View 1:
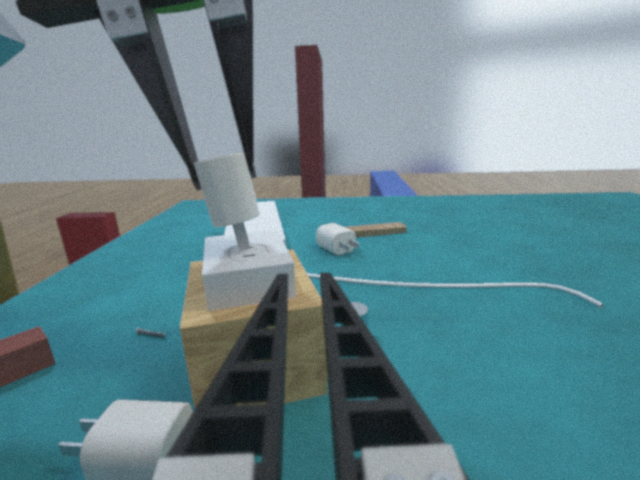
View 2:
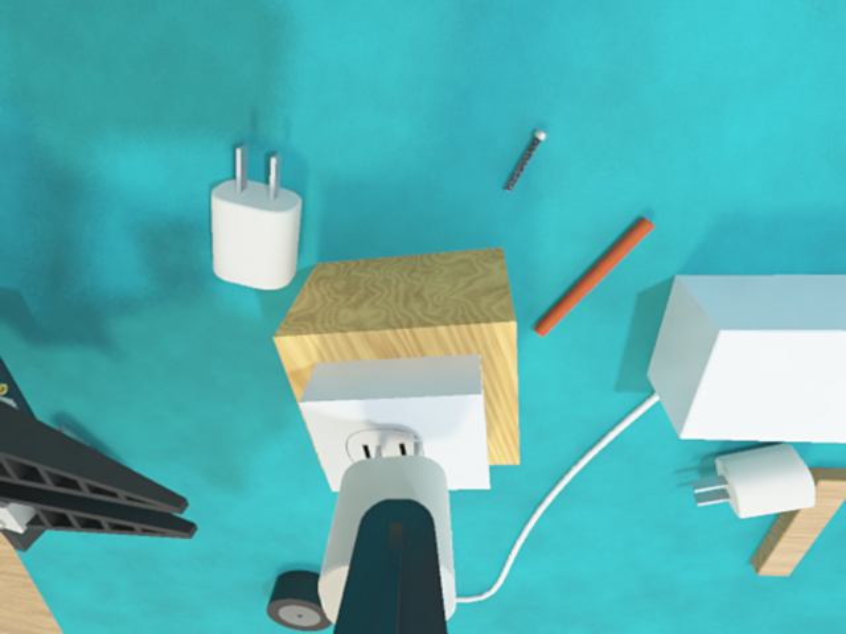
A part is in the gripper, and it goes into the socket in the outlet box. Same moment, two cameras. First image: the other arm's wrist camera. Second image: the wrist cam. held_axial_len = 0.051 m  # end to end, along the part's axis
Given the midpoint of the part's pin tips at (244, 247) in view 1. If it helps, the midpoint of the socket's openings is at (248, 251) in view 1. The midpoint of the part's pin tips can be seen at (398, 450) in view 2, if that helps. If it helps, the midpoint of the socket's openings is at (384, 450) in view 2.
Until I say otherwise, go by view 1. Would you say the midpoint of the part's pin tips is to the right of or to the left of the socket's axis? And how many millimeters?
Left, 1.6 mm

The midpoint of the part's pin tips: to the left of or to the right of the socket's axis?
Left

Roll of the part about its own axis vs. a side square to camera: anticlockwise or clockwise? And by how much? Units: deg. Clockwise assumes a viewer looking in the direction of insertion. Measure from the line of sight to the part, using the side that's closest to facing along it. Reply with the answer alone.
Clockwise, 2°

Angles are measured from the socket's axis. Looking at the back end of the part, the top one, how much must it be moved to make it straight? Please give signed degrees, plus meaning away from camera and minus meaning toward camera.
-5°

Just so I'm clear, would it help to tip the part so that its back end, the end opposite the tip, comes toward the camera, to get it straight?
Yes

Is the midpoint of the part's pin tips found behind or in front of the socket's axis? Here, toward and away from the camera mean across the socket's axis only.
Behind

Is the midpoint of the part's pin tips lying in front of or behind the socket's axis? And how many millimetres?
Behind, 5.0 mm

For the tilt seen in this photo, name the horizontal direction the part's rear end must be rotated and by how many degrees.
Right, 9°

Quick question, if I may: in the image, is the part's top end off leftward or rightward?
It is off 9° leftward.

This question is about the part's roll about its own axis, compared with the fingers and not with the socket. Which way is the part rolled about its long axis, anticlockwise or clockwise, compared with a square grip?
Anticlockwise

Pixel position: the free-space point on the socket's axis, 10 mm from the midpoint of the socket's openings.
(246, 234)

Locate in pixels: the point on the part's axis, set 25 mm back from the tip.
(232, 204)

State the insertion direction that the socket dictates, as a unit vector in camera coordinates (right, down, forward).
[0.03, 0.94, 0.33]

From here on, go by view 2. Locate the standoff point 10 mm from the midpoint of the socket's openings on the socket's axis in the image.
(380, 475)

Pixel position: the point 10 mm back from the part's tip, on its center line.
(396, 471)

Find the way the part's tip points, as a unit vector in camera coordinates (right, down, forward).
[0.00, -0.40, 0.92]

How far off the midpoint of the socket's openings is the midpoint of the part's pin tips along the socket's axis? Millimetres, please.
1.1 mm

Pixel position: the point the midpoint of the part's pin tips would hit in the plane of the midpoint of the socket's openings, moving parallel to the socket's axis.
(398, 447)

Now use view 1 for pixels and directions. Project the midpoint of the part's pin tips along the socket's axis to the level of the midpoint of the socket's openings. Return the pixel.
(245, 248)
